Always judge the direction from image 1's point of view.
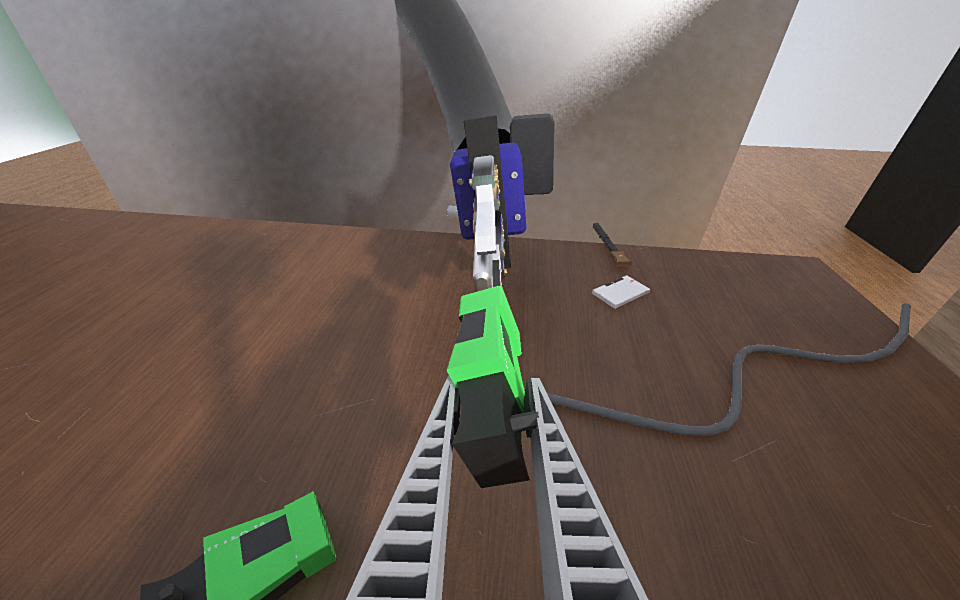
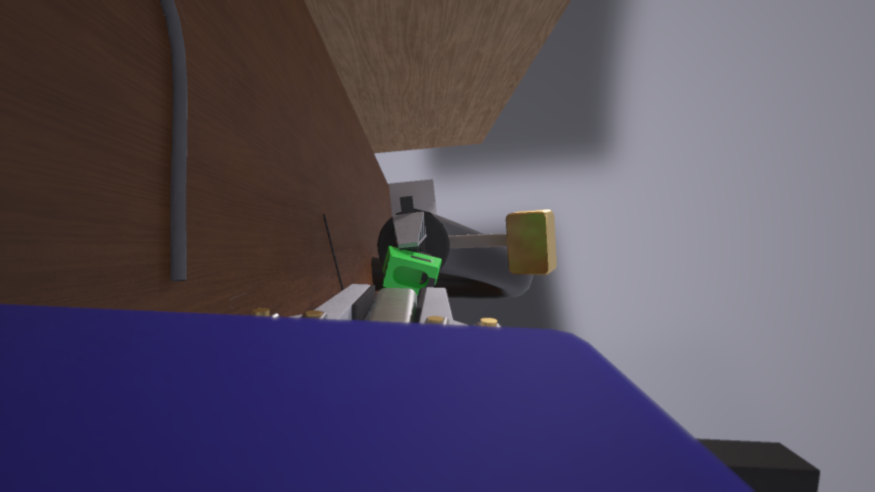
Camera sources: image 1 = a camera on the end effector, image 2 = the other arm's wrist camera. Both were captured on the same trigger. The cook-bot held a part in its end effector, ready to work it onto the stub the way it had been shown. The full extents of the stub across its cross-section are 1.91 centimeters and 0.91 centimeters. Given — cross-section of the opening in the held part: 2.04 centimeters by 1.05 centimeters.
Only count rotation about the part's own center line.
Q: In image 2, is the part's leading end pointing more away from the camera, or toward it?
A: Toward

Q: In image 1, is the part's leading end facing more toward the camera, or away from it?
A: Away

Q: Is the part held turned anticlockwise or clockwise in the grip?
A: Anticlockwise
